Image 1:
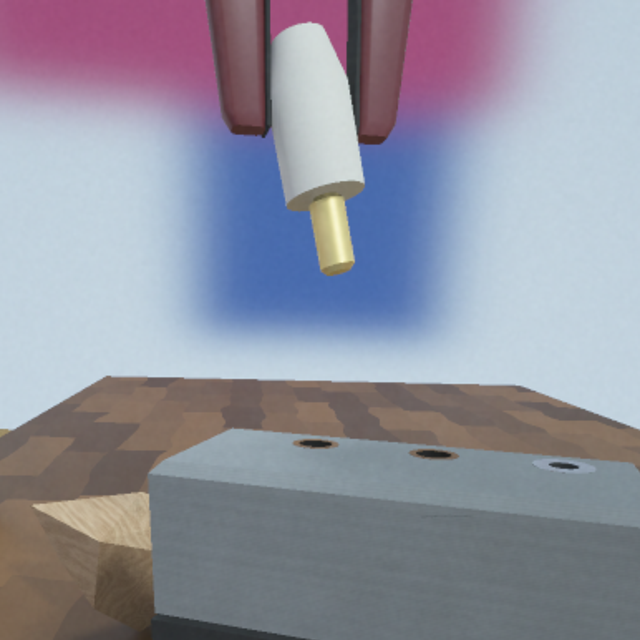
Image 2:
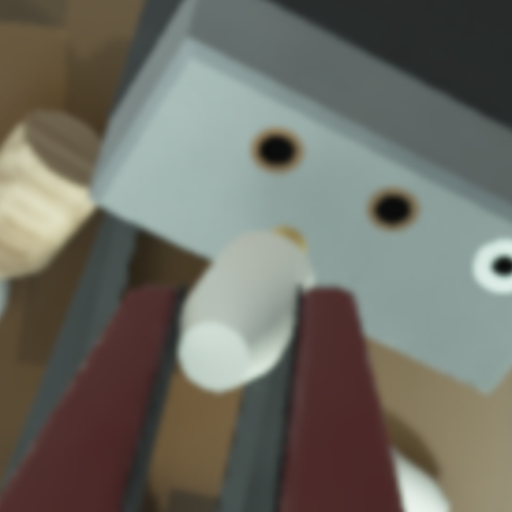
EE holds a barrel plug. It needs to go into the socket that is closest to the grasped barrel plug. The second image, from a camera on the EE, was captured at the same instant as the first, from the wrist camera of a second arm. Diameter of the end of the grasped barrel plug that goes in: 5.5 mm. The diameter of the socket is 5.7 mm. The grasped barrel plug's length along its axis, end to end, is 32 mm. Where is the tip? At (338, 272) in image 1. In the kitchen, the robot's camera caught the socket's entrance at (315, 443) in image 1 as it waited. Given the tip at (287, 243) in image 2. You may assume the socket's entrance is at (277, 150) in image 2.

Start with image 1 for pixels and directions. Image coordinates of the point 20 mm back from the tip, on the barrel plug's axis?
(314, 132)
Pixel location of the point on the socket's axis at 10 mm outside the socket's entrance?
(318, 383)
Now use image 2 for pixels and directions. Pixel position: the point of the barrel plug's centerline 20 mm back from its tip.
(245, 309)
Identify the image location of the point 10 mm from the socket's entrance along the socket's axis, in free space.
(272, 188)
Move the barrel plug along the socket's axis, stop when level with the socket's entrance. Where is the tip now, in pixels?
(297, 136)
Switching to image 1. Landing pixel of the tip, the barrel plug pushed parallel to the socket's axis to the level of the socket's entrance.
(329, 440)
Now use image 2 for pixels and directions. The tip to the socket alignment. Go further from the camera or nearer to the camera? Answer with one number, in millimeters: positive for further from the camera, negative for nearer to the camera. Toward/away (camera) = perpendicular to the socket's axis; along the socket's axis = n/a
2.7
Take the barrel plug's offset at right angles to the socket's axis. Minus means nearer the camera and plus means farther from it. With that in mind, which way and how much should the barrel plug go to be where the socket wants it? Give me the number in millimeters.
+2.7 mm
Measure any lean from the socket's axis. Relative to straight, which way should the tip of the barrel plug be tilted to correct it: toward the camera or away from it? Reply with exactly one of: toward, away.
toward
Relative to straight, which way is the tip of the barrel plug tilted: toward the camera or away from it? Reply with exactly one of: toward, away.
away
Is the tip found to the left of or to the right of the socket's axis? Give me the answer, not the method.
Right
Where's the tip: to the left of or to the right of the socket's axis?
Right
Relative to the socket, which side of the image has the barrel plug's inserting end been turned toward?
Right
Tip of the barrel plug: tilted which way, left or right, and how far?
12° to the right
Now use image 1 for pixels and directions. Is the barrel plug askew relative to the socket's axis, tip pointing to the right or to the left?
Right
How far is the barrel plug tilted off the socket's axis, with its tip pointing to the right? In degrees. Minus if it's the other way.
14
